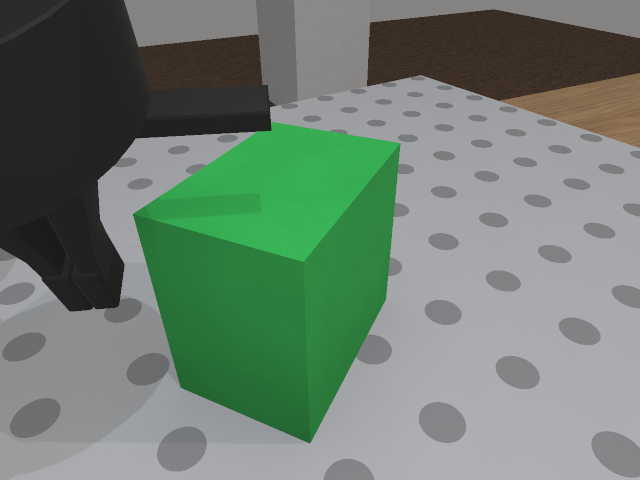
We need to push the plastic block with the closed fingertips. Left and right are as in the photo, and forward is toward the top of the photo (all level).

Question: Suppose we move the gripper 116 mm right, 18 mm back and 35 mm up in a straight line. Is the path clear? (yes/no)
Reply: no
